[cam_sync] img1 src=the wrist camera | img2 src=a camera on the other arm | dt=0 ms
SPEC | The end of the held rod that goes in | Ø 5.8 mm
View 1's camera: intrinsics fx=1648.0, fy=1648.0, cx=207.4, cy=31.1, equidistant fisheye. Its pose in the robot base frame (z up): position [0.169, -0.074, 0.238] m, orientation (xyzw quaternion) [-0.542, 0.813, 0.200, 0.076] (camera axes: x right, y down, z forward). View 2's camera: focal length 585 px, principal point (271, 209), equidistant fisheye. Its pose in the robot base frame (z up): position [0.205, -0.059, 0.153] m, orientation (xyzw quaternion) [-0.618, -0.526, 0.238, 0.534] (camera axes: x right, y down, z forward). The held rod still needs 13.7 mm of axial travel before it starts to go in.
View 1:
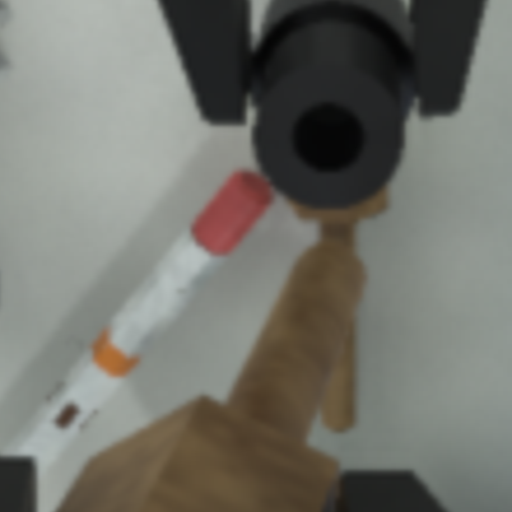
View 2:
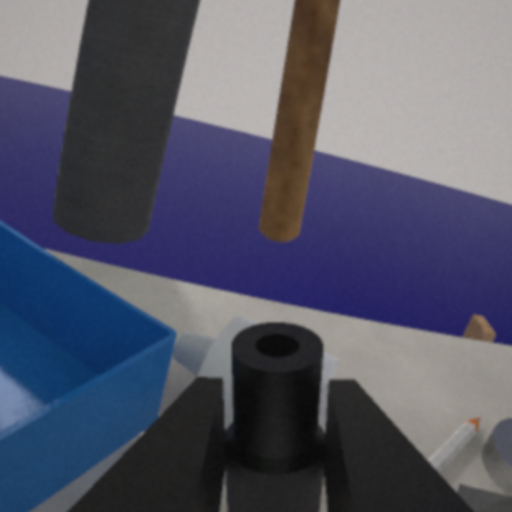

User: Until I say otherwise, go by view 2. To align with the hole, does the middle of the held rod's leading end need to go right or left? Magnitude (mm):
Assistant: right, 0.3 mm

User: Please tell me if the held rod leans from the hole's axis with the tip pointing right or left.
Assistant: left

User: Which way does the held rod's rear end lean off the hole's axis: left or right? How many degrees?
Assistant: right, 8 deg

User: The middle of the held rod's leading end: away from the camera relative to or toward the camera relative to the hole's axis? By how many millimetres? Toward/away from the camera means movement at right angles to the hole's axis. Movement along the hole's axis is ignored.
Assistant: away, 6.8 mm
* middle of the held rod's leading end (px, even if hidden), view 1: (331, 272)
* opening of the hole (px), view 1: (328, 138)
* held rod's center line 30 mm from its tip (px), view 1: (252, 451)
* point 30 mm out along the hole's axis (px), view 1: (317, 268)
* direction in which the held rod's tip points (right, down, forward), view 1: [0.23, -0.23, 0.95]
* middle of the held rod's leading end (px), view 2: (277, 236)
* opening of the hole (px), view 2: (277, 345)
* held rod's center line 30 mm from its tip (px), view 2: (314, 20)
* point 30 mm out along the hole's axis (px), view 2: (282, 132)
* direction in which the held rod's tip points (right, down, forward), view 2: [-0.15, 0.93, 0.33]
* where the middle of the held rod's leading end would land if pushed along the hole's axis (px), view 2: (276, 320)
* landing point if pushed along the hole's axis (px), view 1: (335, 213)
